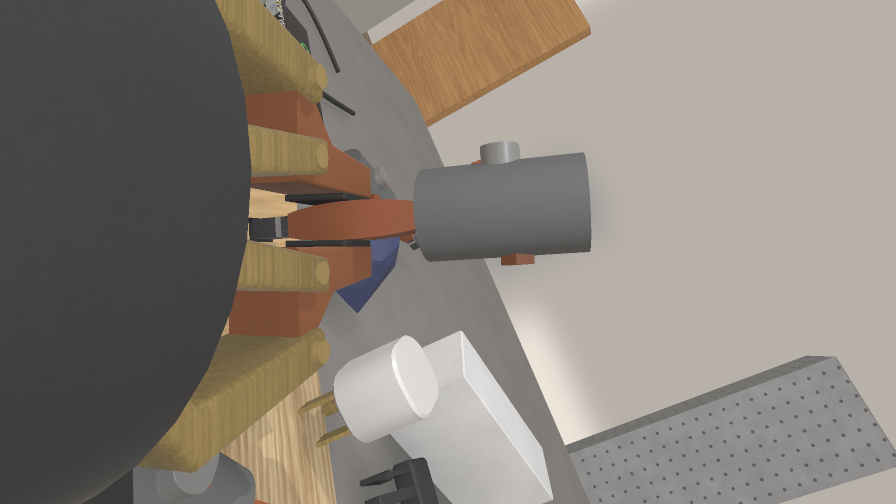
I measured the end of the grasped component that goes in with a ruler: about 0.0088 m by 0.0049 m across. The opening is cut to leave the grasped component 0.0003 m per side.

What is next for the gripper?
It's lined up and straight, so slide it straight in.

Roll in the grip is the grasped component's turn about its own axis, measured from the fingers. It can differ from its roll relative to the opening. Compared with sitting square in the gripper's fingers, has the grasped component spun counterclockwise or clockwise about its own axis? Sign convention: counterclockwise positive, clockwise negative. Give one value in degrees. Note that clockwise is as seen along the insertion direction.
0

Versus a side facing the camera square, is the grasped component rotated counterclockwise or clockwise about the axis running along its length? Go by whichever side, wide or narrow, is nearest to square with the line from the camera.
clockwise

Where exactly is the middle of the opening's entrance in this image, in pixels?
[261, 230]

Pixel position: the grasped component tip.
[262, 229]

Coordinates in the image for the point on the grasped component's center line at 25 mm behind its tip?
[353, 222]

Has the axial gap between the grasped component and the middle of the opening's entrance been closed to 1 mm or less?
yes

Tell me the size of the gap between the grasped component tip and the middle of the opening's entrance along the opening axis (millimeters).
0.3

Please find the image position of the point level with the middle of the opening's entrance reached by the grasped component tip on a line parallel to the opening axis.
[261, 229]

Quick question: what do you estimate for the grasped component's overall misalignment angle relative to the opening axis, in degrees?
2

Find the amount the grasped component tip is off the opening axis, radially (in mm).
0.2
